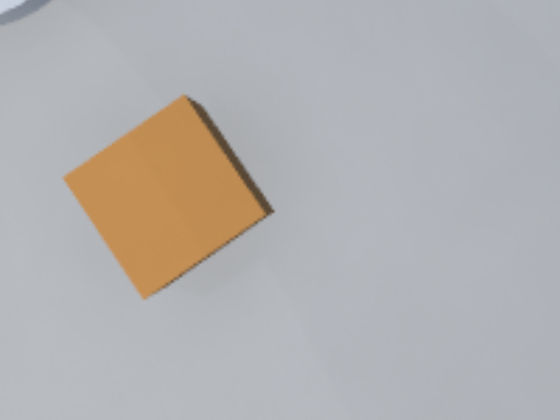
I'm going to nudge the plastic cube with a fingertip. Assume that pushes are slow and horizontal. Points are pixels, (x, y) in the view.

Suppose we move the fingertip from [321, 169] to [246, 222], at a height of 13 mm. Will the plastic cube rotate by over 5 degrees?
Yes
